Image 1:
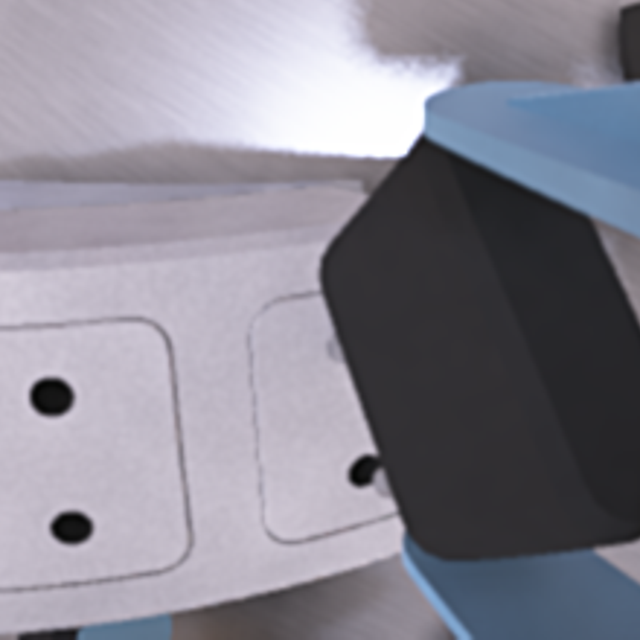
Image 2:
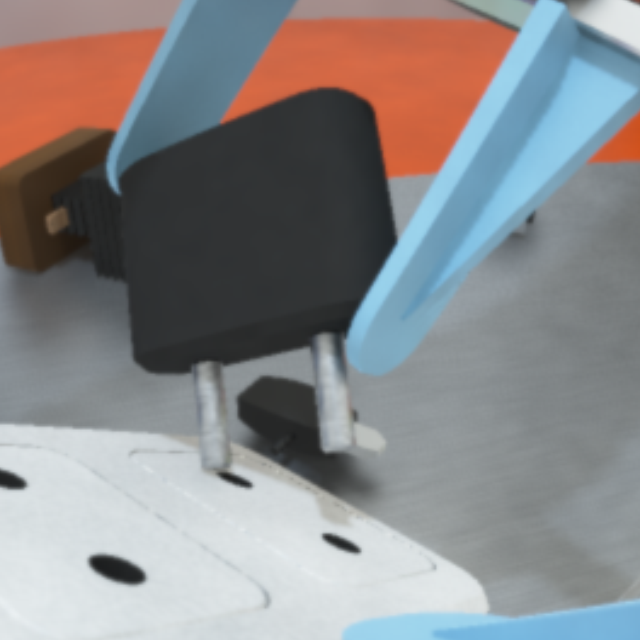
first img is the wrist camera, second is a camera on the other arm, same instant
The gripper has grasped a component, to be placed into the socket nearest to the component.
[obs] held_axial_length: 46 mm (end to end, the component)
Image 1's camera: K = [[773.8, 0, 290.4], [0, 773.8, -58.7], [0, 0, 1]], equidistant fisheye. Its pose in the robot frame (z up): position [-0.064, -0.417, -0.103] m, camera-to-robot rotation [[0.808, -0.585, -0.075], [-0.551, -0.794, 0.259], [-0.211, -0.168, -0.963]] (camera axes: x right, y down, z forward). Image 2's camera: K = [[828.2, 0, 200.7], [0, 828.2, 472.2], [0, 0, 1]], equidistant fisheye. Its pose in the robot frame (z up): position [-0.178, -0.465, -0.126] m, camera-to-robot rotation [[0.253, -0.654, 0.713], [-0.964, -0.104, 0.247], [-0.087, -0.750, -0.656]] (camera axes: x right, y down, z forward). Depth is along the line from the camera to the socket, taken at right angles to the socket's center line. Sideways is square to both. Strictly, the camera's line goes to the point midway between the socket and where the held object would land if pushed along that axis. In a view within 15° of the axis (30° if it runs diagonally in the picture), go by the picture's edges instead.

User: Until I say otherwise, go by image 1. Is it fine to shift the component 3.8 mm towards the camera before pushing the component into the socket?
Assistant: No. That move goes the wrong way. Swing the component's rear end 21 deg down in the image and 25 deg away from the camera, pivoting on its leading end. Twist it 3 deg clockwise, as seen from its rear end. Move the component 3.8 mm away from the camera. Then guide it straight in.
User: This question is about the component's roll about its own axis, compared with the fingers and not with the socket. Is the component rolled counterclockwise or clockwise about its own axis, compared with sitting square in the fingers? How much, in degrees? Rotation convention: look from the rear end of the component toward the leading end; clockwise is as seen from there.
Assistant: 0 deg
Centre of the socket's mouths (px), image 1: (362, 412)
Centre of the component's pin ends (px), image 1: (364, 415)
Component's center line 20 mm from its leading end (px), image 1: (432, 382)
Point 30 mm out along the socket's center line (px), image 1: (495, 500)
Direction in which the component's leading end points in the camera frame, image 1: [-0.28, 0.68, 0.68]
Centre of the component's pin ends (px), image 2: (275, 460)
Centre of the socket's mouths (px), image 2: (285, 510)
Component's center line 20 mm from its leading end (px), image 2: (259, 312)
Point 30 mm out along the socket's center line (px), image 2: (369, 298)
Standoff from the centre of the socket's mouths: 6.0 mm
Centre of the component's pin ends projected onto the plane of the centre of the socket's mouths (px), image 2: (259, 501)
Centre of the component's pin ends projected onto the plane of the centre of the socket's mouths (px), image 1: (343, 400)
